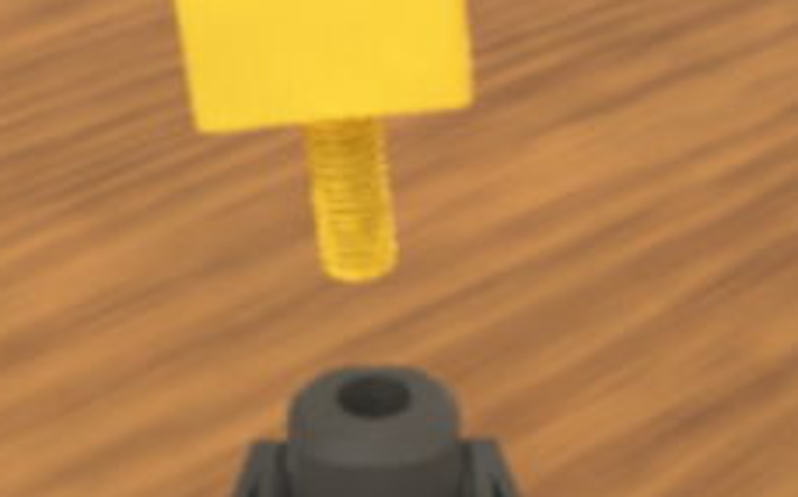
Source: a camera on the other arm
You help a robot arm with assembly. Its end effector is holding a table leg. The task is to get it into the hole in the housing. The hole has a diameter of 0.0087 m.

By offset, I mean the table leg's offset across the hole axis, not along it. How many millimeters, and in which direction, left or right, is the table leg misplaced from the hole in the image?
1 mm, left
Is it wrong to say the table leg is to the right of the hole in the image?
Yes
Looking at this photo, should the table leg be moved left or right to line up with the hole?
It should be moved right.
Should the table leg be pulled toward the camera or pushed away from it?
pulled
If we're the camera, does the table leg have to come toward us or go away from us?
toward us
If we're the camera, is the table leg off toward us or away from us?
away from us
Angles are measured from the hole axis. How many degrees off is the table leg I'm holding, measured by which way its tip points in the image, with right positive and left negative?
5°
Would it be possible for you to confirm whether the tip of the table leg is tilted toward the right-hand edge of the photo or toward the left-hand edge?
It is tilted toward the right-hand edge.
